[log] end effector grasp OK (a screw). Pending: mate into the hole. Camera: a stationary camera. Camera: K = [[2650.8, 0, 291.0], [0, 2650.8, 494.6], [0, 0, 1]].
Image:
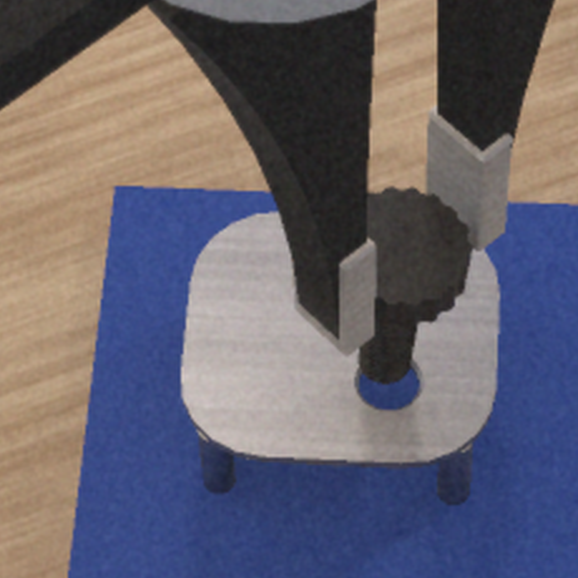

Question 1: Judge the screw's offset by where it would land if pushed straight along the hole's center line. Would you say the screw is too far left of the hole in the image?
Yes
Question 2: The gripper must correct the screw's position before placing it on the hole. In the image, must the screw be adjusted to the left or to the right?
To the right
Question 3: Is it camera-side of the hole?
No.
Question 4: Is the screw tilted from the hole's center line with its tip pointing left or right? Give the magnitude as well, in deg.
4° left
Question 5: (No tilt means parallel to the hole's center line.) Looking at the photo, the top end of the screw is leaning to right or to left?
right
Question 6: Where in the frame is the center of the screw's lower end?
[384, 362]
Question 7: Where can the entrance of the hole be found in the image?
[389, 381]
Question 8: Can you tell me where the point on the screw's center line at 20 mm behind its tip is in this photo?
[395, 290]
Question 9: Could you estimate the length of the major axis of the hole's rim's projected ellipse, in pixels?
61
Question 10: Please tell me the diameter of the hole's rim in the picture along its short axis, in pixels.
52
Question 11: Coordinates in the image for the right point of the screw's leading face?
[410, 363]
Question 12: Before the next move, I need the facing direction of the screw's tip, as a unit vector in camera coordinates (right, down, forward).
[-0.04, 0.46, 0.89]
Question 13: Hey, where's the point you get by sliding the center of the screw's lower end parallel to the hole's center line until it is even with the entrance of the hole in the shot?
[384, 376]
